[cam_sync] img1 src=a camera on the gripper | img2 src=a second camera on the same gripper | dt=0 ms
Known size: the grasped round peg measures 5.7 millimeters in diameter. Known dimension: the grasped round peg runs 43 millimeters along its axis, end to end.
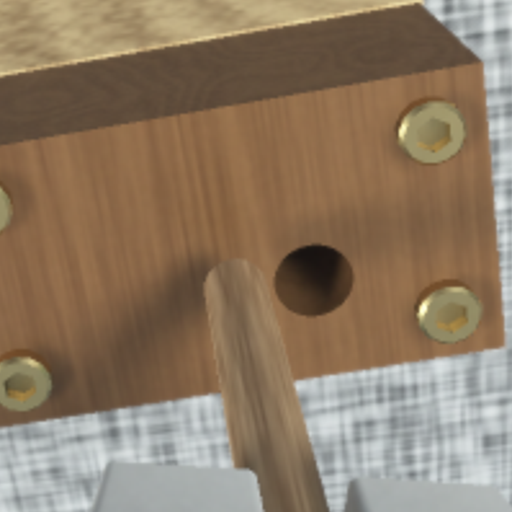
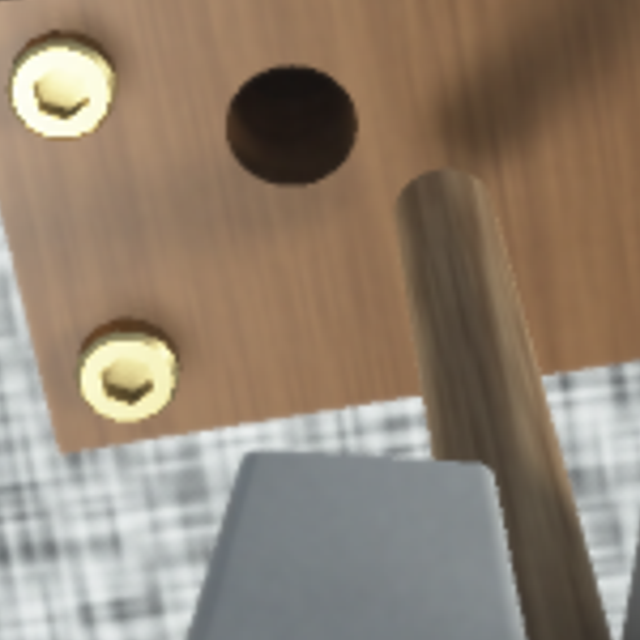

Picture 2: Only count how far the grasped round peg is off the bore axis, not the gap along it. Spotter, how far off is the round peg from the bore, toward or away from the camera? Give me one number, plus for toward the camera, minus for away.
-3.7 mm

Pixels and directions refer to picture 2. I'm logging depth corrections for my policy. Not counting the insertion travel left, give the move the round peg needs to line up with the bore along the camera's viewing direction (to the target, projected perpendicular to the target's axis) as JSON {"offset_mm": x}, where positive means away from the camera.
{"offset_mm": -3.7}

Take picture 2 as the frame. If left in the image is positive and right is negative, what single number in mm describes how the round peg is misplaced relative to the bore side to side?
-7.9 mm

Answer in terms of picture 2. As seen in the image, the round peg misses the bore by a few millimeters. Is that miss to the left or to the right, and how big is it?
To the right, 7.9 mm
